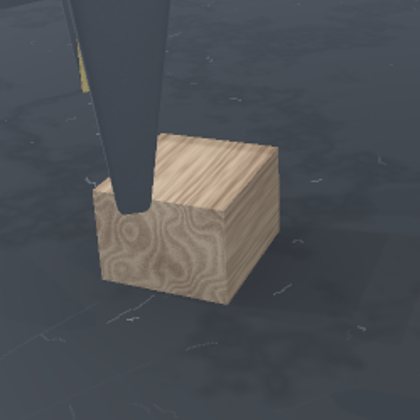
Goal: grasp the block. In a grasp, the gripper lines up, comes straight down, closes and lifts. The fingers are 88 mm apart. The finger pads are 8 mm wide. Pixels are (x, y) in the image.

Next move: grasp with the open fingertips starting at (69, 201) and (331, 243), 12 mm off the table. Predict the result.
It's held firmly, and lifts cleanly.
